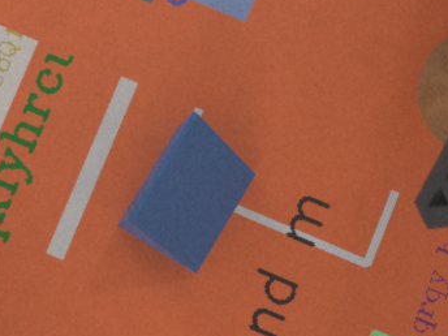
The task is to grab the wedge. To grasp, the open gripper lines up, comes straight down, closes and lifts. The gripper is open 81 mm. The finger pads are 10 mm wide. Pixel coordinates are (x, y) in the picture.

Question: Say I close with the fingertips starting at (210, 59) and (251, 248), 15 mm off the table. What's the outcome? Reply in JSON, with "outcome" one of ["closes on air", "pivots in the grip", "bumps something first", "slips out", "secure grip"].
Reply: {"outcome": "slips out"}
